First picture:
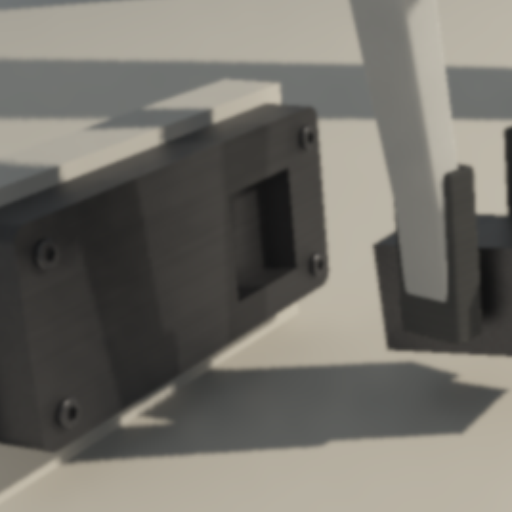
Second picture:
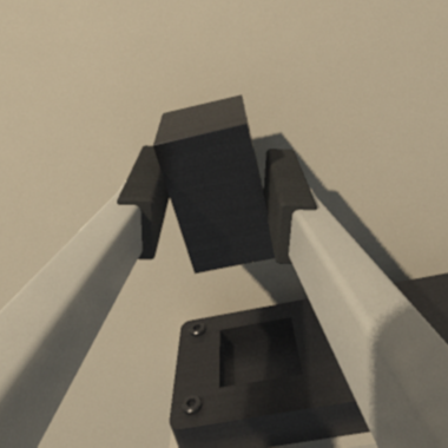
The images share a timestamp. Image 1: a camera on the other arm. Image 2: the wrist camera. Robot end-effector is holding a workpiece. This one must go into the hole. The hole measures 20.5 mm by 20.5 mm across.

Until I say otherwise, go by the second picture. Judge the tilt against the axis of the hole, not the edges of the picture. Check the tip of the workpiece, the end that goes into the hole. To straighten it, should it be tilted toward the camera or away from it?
Toward the camera
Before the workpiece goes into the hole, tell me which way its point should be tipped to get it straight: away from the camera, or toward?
Toward
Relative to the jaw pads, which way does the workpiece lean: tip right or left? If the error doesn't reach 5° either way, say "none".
right
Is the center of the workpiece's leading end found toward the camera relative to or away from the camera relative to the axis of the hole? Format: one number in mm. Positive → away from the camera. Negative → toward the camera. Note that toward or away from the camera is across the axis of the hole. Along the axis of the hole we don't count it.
6
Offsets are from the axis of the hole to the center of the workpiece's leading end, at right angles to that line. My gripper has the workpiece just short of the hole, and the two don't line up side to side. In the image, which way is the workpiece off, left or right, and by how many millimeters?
Right, 1 mm
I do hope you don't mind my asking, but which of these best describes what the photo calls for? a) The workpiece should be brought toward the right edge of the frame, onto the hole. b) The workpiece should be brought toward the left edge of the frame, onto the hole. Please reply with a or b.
b
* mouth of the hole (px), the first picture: (264, 233)
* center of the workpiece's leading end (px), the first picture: (405, 280)
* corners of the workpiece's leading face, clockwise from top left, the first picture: (372, 244), (423, 213), (435, 313), (386, 350)
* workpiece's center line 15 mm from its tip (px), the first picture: (479, 283)
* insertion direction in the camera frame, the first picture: [-0.94, -0.10, 0.32]
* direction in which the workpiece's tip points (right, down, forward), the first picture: [-0.94, -0.03, 0.34]
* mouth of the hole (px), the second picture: (257, 350)
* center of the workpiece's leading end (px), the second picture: (234, 241)
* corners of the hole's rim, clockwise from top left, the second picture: (219, 330), (291, 317), (302, 373), (219, 387)
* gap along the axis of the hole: 29 mm
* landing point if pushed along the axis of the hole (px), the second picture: (258, 333)
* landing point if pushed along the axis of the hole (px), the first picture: (265, 264)
